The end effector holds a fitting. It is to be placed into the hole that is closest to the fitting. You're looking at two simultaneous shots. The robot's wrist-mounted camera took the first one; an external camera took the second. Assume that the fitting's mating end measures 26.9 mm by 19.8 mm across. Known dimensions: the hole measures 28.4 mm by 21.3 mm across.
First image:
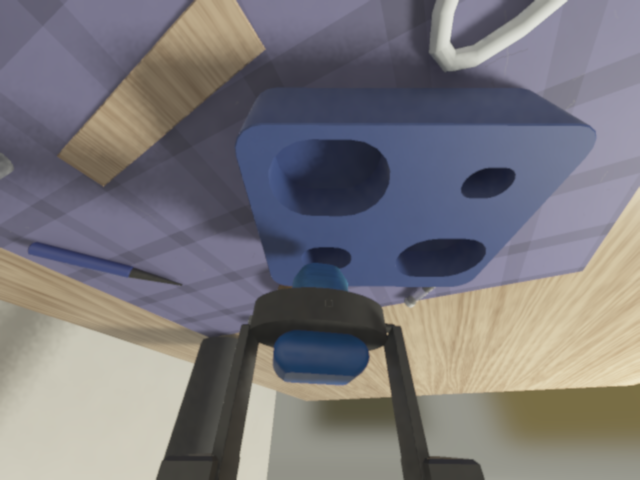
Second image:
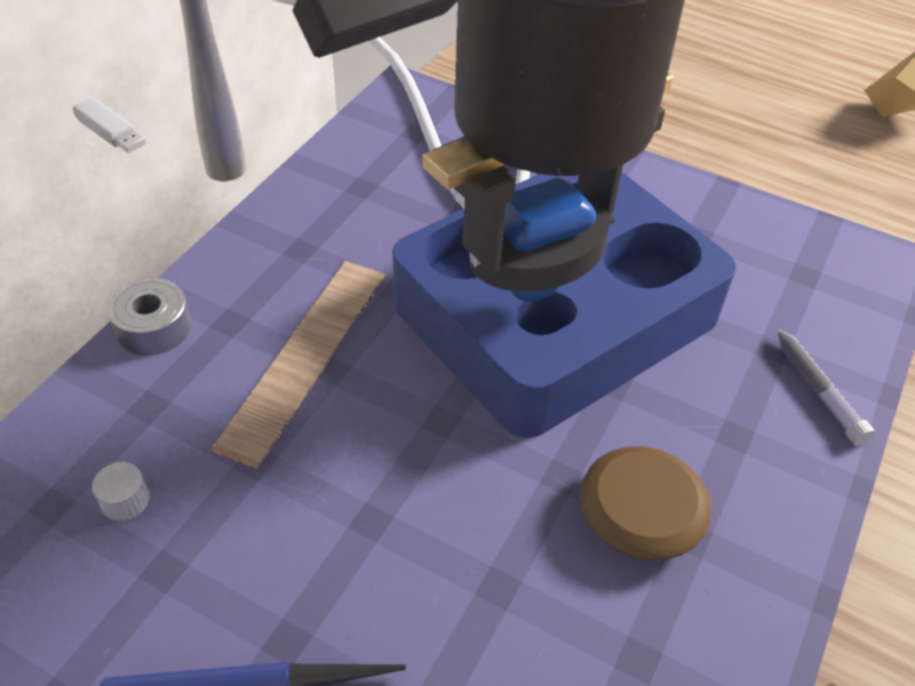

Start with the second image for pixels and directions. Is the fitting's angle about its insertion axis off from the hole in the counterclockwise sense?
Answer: No.
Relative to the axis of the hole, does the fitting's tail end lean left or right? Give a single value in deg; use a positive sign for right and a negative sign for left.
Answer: -0.4
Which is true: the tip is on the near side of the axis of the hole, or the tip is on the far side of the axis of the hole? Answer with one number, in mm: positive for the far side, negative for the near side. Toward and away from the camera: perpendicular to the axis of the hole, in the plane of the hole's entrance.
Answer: 2.0
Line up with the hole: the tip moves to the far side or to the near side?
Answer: Near side
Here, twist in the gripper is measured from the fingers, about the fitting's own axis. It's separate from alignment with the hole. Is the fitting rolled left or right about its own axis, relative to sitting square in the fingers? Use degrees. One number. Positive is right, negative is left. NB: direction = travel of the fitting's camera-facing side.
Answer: -9.7
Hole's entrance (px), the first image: [326, 259]
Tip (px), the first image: [320, 272]
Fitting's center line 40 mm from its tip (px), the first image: [318, 356]
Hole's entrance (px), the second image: [546, 313]
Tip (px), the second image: [533, 286]
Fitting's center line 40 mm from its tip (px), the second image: [542, 214]
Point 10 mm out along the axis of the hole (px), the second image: [548, 296]
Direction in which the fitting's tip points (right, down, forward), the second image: [-0.02, 0.65, 0.76]
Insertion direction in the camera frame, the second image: [-0.03, 0.65, 0.76]
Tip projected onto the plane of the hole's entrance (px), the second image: [531, 307]
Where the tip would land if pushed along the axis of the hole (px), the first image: [320, 252]
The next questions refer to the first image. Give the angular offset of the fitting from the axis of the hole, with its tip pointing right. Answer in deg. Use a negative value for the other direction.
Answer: 0.7
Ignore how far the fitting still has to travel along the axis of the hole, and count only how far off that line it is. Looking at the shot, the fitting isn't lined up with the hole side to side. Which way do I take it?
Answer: Right
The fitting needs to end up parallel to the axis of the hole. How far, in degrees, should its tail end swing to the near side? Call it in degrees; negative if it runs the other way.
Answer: 0.1
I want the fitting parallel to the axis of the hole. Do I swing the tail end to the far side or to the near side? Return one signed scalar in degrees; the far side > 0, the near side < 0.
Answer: -0.1
